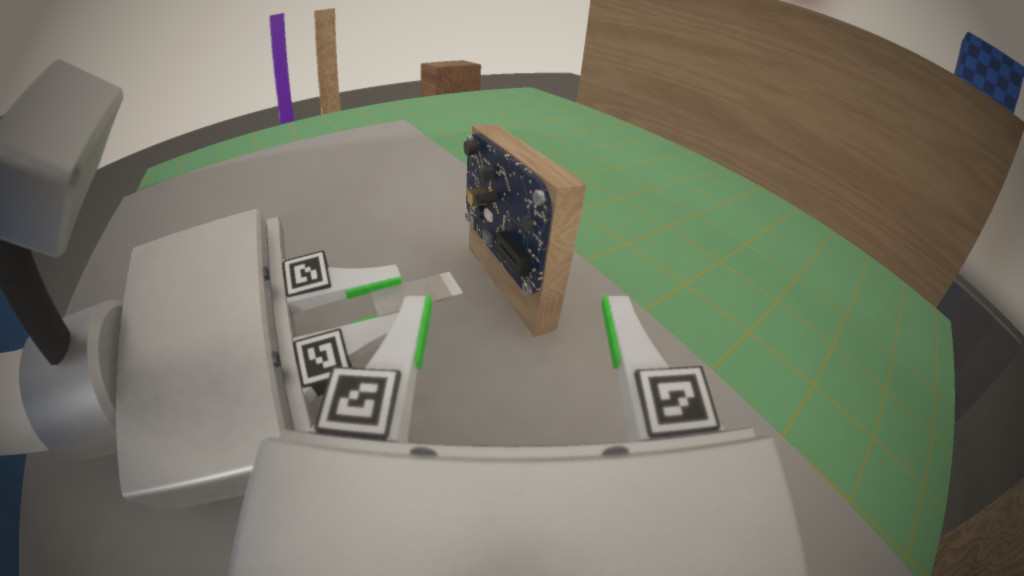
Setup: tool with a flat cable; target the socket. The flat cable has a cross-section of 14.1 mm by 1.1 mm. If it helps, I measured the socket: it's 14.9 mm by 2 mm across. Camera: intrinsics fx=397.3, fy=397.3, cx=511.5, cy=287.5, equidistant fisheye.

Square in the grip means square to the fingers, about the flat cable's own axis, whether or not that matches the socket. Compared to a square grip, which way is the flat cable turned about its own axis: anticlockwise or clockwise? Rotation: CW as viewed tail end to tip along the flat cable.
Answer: anticlockwise

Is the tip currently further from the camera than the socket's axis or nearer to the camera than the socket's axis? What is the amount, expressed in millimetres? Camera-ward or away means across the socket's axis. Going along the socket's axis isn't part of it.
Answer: 14.0 mm nearer

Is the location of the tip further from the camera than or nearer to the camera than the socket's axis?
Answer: nearer

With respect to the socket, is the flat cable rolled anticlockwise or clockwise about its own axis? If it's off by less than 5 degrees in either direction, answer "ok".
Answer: ok

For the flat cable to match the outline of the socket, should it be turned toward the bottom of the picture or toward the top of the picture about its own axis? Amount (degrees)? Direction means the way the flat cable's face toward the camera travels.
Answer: 2.1 degrees down

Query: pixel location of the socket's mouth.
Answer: (507, 254)

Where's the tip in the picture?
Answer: (456, 283)

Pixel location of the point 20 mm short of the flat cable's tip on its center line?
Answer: (404, 296)

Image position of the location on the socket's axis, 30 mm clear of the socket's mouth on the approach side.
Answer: (441, 270)

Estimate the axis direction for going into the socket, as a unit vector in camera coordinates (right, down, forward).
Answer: [0.89, -0.24, 0.40]

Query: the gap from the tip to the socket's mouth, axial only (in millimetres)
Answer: 29.4

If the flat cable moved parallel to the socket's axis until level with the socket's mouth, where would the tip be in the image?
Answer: (525, 265)

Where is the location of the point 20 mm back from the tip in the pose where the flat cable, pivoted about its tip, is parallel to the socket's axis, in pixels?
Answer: (404, 296)

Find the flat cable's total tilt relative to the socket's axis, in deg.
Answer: 0.0
